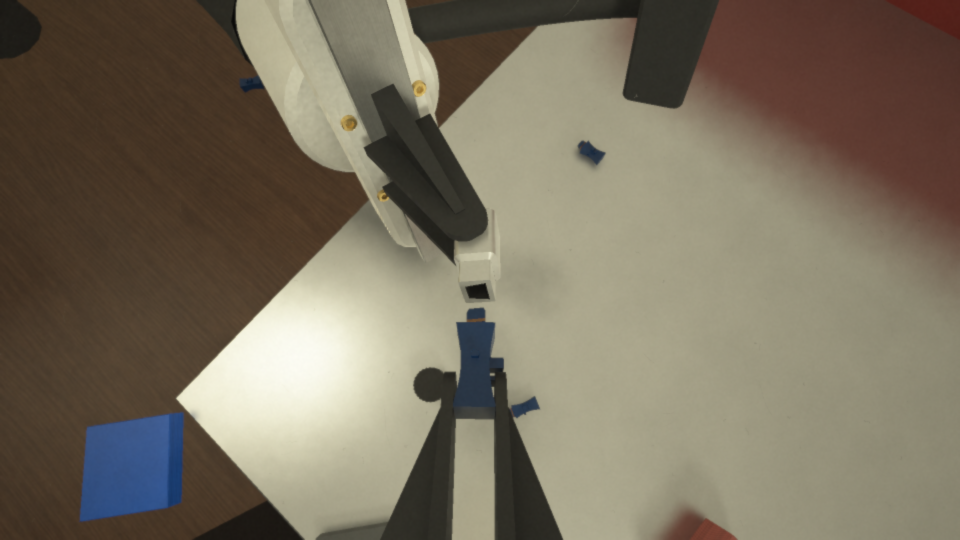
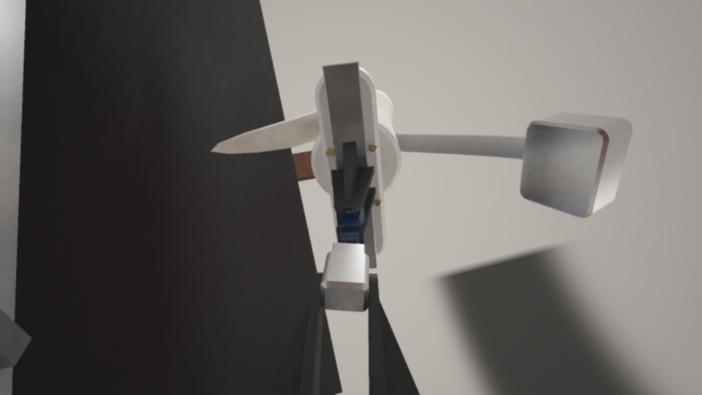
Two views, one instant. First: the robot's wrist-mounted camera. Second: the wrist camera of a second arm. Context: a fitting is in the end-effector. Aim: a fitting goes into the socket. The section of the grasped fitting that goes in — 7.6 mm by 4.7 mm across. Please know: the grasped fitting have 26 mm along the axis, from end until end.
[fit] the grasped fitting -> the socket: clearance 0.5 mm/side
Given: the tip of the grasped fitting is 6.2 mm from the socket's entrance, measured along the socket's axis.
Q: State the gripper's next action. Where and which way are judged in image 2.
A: Twist the fitting 8° counterclockwise, as seen from its back end. Then slide it straight in.
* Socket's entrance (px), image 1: (477, 292)
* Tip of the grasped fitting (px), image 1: (476, 312)
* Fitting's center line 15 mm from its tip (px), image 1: (475, 368)
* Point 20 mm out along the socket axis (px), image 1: (476, 363)
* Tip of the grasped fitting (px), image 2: (349, 244)
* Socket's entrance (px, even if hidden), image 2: (348, 253)
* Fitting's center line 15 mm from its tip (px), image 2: (351, 224)
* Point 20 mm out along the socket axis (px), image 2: (351, 225)
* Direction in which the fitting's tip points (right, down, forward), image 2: [-0.07, 0.42, -0.90]
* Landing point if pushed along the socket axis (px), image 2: (348, 253)
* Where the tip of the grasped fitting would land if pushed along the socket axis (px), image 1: (476, 292)
